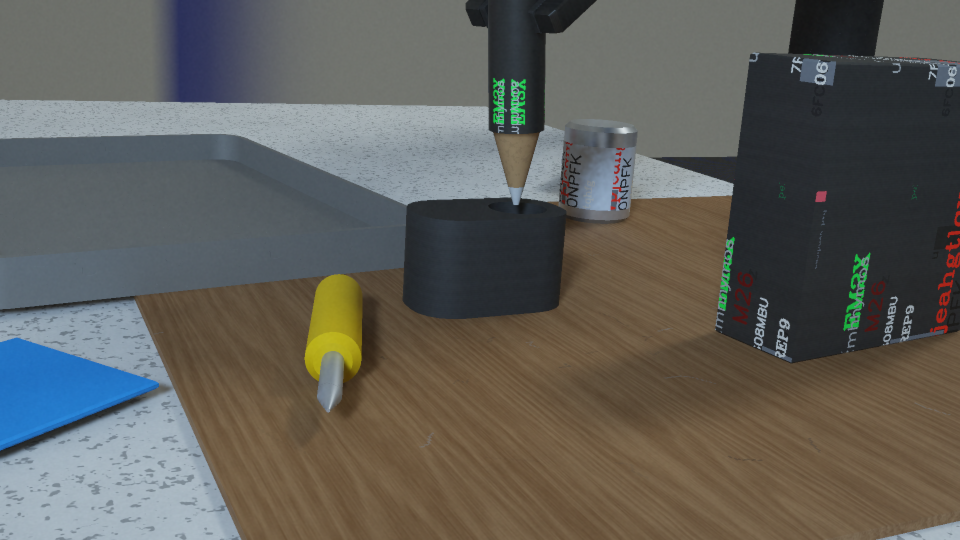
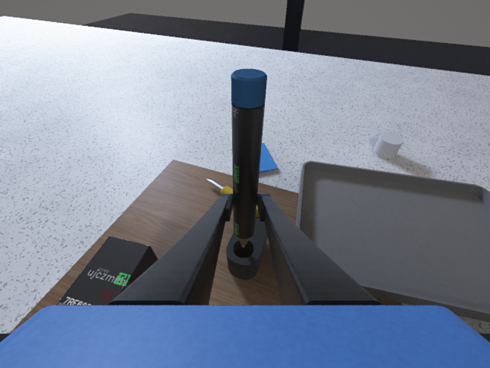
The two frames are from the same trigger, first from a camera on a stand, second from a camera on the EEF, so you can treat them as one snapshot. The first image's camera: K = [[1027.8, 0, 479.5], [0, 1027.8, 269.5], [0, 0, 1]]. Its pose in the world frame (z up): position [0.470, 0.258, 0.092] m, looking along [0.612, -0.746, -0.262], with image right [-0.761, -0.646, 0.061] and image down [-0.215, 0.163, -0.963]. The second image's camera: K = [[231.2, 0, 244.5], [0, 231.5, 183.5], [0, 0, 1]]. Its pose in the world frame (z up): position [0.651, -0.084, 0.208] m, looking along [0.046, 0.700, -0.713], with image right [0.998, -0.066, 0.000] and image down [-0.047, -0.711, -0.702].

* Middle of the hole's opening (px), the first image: (517, 207)
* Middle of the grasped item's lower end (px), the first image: (516, 204)
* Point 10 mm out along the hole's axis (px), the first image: (519, 175)
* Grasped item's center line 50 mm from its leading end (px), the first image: (516, 35)
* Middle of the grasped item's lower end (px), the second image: (243, 246)
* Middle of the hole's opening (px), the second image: (243, 248)
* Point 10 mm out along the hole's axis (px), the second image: (243, 242)
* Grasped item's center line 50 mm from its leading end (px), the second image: (244, 206)
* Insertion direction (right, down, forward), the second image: [0.00, 0.70, 0.71]
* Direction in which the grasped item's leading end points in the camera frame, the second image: [-0.02, 0.75, 0.66]
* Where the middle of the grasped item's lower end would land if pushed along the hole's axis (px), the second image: (243, 247)
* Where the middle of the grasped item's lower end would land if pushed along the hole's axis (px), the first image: (515, 208)

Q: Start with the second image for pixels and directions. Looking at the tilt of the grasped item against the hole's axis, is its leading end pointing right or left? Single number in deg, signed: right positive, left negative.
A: -1.4

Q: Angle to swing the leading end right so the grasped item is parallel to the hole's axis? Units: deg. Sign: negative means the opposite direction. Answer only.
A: 1.4

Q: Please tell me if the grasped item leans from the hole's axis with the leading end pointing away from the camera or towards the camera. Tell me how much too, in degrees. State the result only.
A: Towards, 4.1°

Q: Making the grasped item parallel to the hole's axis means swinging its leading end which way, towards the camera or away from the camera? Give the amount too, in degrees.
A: Away, 4.1°

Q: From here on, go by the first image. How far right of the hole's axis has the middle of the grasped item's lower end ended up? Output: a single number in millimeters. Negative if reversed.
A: 0

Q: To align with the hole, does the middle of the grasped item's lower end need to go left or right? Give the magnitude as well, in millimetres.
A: 0 mm

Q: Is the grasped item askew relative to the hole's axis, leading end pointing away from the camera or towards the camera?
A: Away
